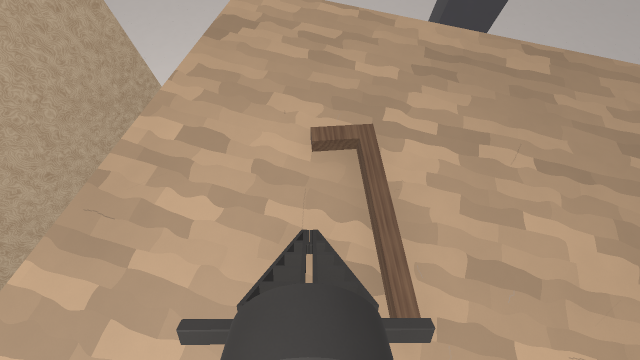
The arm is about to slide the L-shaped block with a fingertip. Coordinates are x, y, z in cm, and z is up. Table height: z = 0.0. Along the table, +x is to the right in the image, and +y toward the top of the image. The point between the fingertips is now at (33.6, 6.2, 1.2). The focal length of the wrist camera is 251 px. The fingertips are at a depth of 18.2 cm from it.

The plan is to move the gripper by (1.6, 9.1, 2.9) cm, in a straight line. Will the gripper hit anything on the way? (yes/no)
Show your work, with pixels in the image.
Path of the gripper's tip: (309, 234) to (331, 110)
Height above the table: 1.2 cm to 4.2 cm
Nothing is in the way.
Answer: no
